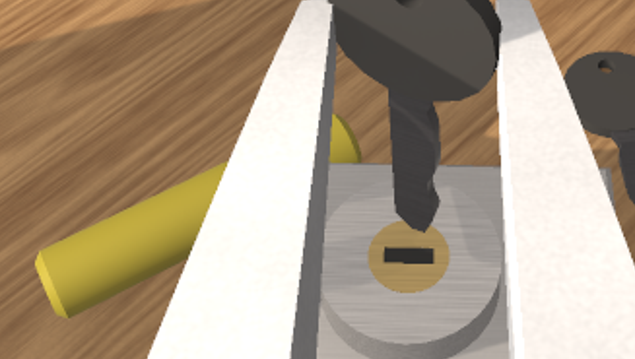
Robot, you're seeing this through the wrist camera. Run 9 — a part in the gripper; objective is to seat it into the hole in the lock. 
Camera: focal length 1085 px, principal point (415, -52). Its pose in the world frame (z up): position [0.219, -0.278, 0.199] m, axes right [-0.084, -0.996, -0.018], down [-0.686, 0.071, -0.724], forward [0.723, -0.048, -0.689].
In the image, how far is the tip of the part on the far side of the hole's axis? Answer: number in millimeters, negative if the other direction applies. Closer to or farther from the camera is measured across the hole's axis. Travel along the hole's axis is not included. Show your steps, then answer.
Leading end at (420, 225), hole at (408, 255)
Gap along the axis ≈ 12.3 mm
Pushed straight in, it lands at (421, 267)
Its miss has a component of 11.9 px towards the camera
Scale that way ≈ 5.55 px/mm
Offset = 11.9 / 5.55 = 2.1 mm
Answer: -2.1
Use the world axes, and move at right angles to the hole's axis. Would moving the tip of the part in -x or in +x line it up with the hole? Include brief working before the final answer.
Move right ≈ -2.0 mm, along [-0.05, -1.00, 0.00]
Move away from the camera ≈ 2.1 mm, along [1.00, -0.05, 0.00]
x: -2.0 × -0.05 + 2.1 × 1.0 = 2.2 mm
Answer: +x
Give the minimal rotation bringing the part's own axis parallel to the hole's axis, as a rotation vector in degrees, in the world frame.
[0, -3, 0]
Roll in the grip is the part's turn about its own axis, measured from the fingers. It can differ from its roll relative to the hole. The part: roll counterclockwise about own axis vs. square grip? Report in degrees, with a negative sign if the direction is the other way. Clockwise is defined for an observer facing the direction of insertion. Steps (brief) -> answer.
Across its leading end, its midline runs from (413, 222) to (427, 227)
Square in the fingers, that would run from (413, 225) to (427, 225)
So it's rolled about 21° clockwise
Answer: -21
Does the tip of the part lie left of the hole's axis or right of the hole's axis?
right
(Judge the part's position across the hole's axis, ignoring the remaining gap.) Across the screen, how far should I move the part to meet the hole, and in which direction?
2.0 mm to the left
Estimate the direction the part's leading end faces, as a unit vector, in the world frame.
[-0.05, 0.00, -1.00]
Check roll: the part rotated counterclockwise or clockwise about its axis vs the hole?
clockwise
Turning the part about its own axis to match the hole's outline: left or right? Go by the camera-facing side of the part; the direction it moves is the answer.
right
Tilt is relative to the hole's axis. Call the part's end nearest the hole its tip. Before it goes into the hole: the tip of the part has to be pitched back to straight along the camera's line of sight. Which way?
Away from the lens
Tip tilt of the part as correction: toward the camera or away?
As correction, the tip should be tilted 3° away from the camera.
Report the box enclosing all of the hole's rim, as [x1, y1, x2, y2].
[383, 247, 433, 264]
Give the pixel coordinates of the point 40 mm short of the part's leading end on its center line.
(414, 42)
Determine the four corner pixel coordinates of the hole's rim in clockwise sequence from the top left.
(384, 247), (433, 248), (433, 264), (383, 263)
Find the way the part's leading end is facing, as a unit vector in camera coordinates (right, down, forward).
[0.02, 0.76, 0.65]
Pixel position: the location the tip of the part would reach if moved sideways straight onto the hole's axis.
(406, 213)
